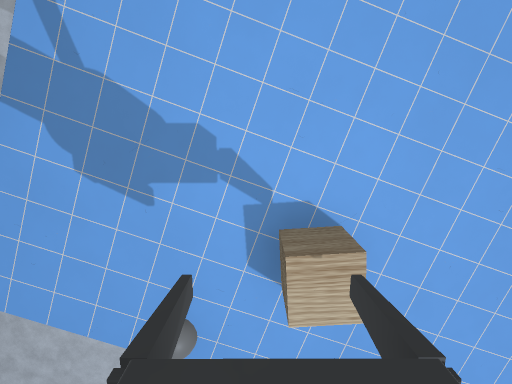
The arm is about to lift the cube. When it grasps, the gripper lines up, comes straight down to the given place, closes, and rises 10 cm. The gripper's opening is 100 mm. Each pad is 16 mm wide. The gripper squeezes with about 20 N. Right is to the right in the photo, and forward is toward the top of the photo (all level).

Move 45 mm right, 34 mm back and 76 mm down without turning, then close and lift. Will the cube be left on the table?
No
